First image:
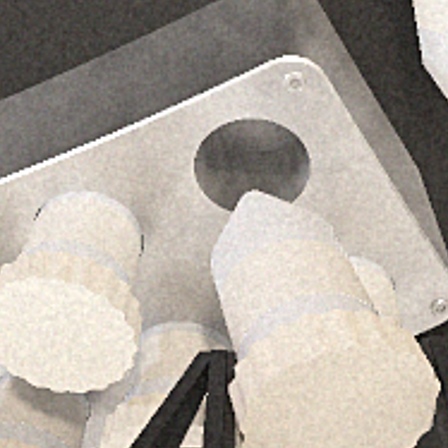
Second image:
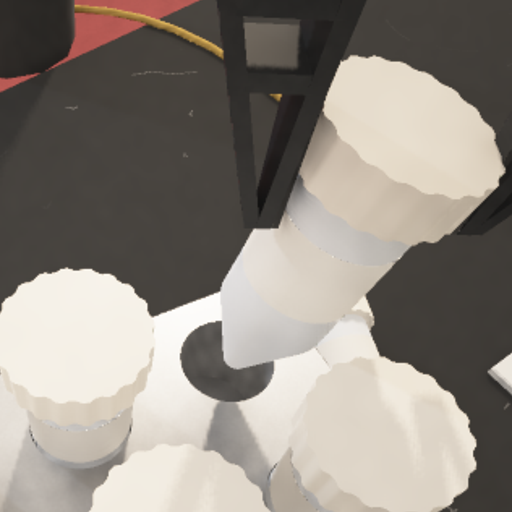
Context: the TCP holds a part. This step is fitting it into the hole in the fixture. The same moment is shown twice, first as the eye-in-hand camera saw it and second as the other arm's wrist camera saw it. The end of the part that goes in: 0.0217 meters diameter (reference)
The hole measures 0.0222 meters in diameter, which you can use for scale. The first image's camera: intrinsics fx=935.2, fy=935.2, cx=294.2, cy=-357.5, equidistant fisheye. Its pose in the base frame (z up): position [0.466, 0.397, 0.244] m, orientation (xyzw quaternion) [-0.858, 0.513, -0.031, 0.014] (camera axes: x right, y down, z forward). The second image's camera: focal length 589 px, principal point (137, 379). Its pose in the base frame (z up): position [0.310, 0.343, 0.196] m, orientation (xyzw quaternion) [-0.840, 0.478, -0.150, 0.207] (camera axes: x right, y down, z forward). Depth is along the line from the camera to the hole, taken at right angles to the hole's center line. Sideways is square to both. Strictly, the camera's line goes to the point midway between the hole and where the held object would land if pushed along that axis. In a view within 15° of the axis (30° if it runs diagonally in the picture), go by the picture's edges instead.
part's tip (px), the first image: (253, 202)
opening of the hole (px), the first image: (252, 168)
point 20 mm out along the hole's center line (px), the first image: (251, 221)
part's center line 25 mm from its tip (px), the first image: (282, 275)
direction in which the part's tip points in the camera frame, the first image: [-0.22, 0.05, 0.97]
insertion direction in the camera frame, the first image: [-0.04, 0.06, 1.00]
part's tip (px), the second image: (235, 358)
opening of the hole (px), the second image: (227, 359)
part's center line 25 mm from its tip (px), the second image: (286, 289)
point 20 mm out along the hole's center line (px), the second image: (245, 308)
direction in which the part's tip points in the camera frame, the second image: [-0.24, 0.47, 0.85]
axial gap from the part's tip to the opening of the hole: 0.0070 m
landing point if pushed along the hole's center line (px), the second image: (229, 374)
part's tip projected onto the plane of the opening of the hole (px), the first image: (253, 184)
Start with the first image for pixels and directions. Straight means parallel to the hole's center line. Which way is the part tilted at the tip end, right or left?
Left
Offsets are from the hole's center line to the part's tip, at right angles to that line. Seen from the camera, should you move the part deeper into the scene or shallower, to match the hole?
Shallower
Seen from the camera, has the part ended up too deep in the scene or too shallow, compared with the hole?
Too deep
